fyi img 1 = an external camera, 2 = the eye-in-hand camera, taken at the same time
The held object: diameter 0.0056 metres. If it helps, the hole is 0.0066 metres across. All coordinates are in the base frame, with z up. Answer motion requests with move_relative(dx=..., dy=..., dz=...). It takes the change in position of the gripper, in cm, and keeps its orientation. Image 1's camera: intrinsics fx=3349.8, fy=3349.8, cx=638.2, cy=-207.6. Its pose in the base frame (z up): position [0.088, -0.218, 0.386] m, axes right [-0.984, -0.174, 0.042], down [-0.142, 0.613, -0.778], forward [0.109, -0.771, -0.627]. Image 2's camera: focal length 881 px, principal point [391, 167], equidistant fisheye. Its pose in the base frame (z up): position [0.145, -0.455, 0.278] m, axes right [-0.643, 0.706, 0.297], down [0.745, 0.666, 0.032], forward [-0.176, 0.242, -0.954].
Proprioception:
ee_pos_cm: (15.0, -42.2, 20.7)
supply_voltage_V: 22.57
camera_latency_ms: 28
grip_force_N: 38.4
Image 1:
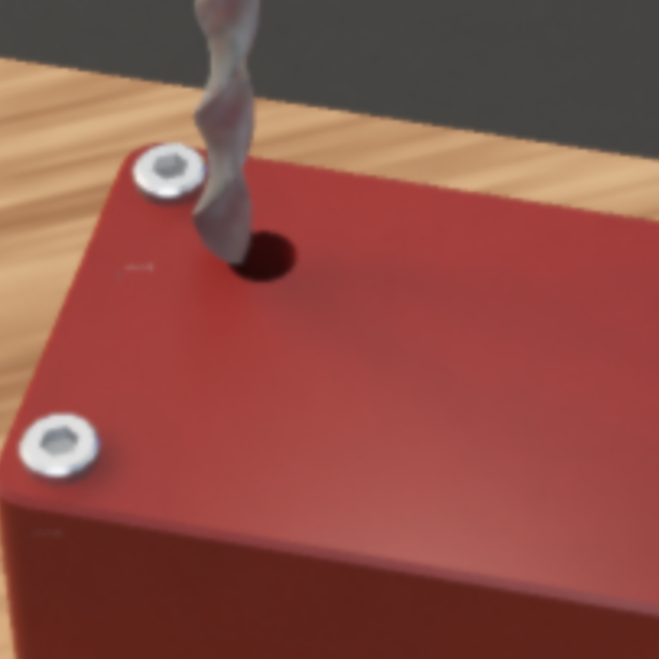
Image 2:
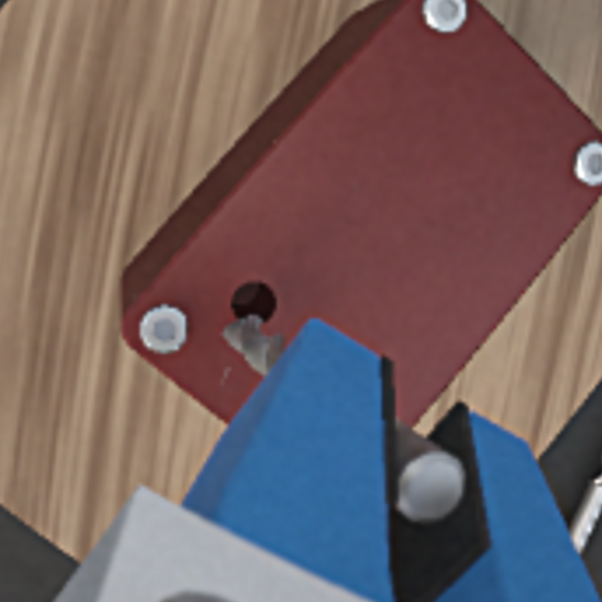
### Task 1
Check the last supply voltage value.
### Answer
22.57 V
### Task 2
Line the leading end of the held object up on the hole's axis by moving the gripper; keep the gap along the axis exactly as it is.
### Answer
move_relative(dx=-0.4, dy=-0.1, dz=0.0)
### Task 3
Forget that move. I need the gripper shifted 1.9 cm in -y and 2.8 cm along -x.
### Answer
move_relative(dx=-2.8, dy=-1.9, dz=0.0)
